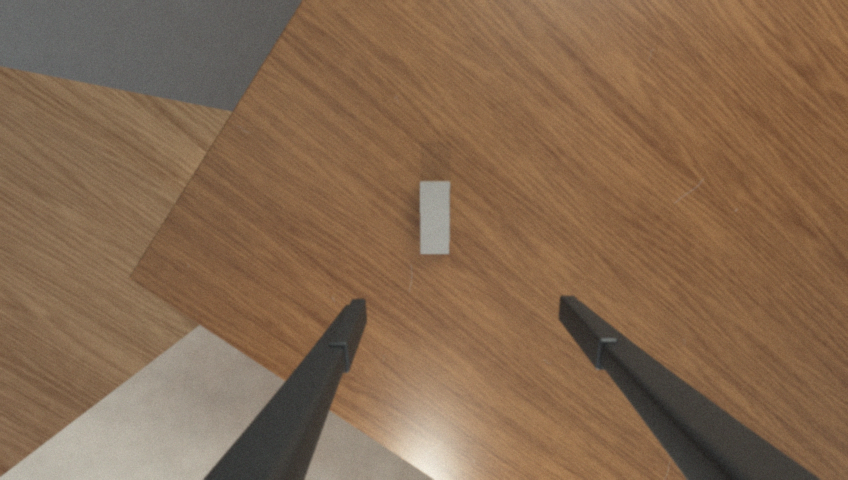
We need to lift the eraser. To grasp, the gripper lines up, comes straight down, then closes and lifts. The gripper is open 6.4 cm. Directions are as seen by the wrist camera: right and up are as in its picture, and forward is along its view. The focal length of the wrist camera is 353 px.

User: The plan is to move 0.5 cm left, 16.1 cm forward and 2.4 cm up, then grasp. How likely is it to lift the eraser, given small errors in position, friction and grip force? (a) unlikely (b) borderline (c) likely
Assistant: c
